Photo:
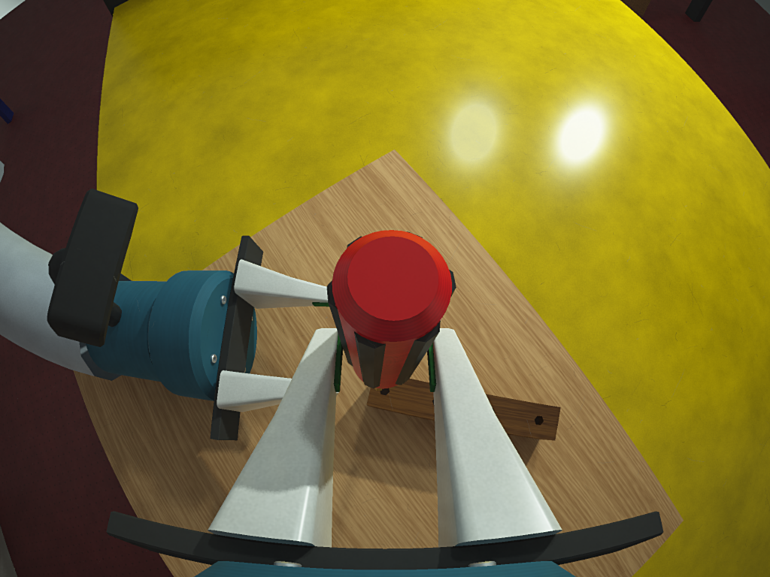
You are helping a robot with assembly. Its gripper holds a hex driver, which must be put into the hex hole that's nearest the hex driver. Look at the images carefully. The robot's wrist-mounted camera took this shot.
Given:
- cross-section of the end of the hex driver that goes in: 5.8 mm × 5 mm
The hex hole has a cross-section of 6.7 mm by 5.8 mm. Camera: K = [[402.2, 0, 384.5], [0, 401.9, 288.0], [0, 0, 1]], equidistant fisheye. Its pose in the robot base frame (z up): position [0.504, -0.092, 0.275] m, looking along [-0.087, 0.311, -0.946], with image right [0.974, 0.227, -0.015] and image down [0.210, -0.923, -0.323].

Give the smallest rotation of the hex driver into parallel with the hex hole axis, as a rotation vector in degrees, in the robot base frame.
[2, -2, 0]

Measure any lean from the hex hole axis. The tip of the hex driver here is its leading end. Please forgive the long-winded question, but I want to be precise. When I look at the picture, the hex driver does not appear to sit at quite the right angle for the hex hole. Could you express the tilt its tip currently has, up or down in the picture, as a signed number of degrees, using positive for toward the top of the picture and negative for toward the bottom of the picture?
-2°

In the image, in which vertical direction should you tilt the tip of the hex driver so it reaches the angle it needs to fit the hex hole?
Up

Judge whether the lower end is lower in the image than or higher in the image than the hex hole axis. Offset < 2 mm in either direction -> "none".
none

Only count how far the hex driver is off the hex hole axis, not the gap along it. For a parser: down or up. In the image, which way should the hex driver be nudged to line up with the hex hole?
down

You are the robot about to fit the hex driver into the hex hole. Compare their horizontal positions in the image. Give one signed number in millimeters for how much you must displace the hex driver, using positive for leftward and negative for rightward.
-3.0 mm

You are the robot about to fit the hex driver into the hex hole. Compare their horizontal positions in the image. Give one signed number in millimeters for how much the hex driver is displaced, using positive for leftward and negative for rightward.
+3.0 mm

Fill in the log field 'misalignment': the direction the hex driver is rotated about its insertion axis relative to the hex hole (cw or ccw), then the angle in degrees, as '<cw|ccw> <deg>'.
ccw 13

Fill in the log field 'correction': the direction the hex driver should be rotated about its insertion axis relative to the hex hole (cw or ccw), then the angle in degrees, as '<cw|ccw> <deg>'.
cw 13

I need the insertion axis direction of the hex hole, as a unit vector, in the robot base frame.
[0.00, 0.00, -1.00]

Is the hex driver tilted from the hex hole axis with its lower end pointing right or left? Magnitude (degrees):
3° left

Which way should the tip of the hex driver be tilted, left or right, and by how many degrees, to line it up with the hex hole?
Right, 3 degrees

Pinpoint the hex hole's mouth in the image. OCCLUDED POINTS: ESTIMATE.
(384, 390)

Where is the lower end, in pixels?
(378, 386)

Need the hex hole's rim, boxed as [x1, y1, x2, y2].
[379, 385, 389, 395]

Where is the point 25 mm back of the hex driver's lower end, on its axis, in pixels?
(379, 380)

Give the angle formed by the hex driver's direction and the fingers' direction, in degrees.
67

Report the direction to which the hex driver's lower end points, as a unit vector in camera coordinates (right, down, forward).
[-0.03, 0.35, 0.94]

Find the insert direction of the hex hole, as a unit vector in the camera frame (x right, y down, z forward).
[0.01, 0.32, 0.95]

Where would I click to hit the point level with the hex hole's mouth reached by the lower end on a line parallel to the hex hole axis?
(379, 388)

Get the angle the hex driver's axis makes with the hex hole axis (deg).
3
